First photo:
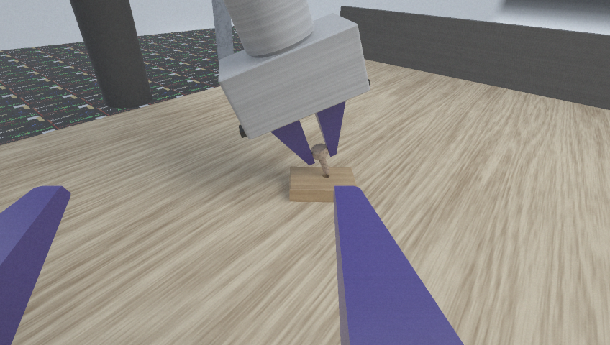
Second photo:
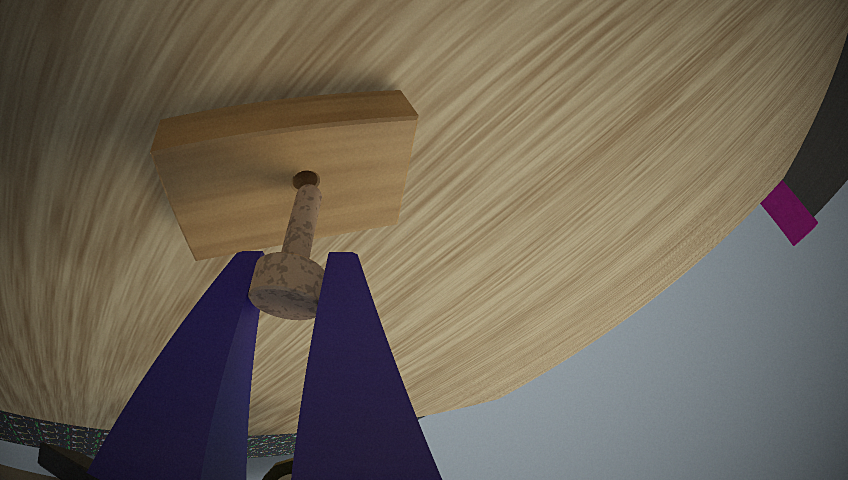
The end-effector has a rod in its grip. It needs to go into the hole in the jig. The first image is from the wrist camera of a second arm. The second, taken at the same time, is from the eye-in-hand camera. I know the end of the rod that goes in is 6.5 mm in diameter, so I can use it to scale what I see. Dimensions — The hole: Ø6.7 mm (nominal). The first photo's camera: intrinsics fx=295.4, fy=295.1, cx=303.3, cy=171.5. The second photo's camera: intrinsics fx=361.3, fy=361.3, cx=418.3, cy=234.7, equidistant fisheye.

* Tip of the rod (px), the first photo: (327, 173)
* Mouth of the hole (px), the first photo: (325, 175)
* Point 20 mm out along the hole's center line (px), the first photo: (327, 158)
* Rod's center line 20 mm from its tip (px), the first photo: (321, 158)
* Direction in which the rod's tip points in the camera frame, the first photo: [0.31, 0.73, 0.61]
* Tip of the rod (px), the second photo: (311, 187)
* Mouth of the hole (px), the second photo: (305, 182)
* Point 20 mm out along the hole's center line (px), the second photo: (319, 240)
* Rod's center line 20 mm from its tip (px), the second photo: (295, 254)
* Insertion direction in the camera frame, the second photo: [-0.36, -0.74, 0.56]
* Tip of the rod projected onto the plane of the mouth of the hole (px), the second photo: (309, 180)
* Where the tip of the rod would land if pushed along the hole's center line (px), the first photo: (327, 175)
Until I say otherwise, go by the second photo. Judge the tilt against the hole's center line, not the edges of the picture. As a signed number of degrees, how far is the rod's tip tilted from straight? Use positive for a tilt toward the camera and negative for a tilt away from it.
+2°
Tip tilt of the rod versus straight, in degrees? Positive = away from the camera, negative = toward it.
-2°
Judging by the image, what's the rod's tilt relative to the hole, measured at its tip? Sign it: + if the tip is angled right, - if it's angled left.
21°
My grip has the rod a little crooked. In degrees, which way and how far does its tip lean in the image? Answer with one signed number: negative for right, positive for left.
-21°
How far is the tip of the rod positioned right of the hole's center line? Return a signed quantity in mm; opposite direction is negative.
1.2
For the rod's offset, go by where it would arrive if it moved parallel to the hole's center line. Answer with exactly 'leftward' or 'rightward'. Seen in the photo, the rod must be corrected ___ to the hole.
leftward
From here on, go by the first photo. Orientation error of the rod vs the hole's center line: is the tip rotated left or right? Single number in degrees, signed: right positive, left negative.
20
